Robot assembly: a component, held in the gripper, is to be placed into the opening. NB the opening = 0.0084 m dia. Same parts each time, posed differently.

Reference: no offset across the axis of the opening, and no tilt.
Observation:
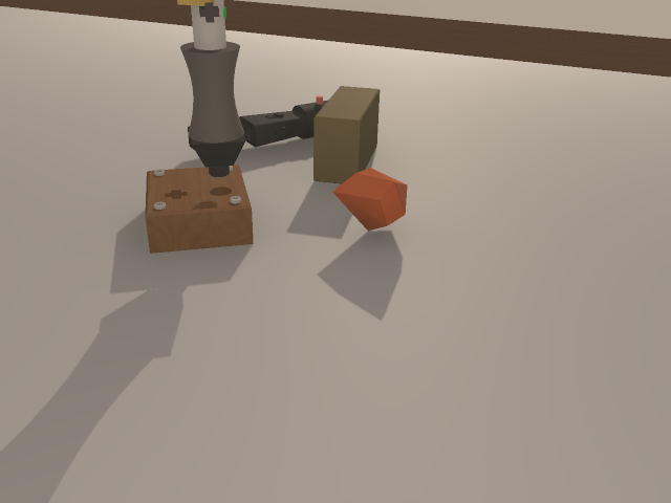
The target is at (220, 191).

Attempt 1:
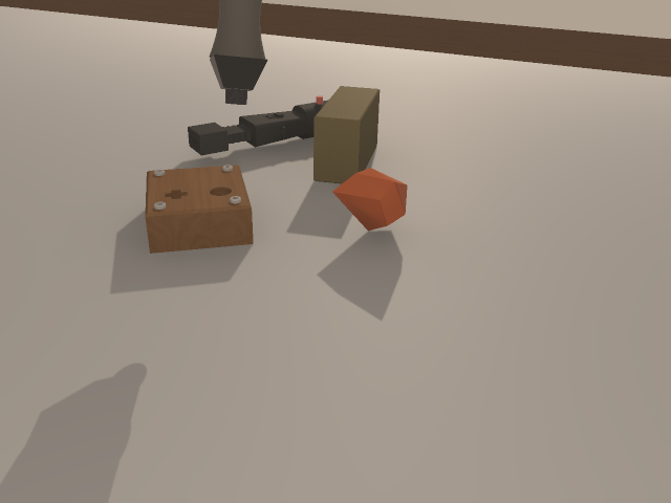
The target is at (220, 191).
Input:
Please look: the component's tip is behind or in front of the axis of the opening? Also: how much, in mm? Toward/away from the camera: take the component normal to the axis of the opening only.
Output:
Behind, 2 mm

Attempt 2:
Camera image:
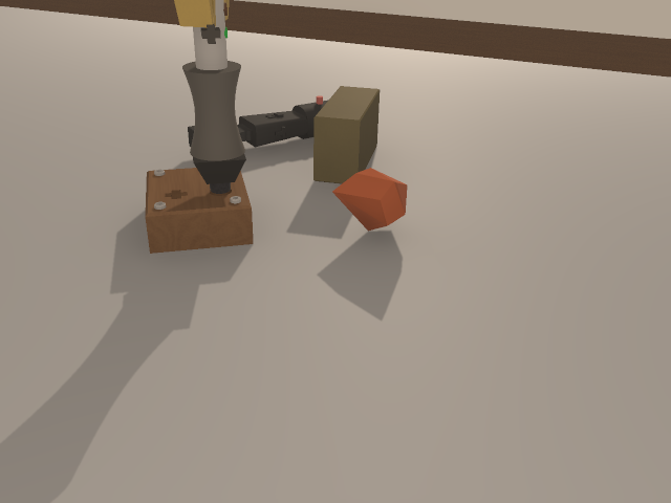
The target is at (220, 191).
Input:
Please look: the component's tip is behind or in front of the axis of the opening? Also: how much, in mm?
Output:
0 mm

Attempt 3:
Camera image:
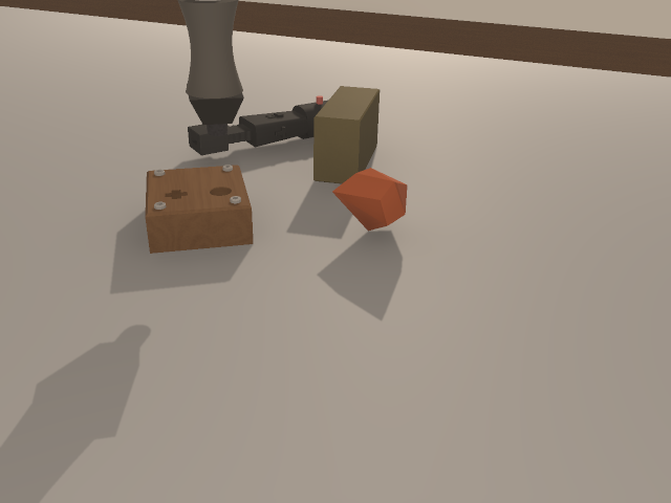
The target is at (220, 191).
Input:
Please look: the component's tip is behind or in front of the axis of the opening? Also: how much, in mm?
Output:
Behind, 2 mm

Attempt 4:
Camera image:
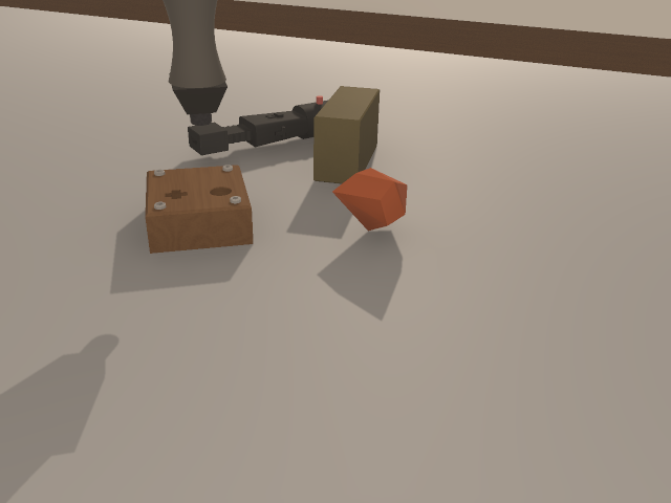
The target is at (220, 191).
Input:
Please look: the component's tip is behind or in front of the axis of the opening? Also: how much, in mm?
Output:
Behind, 4 mm
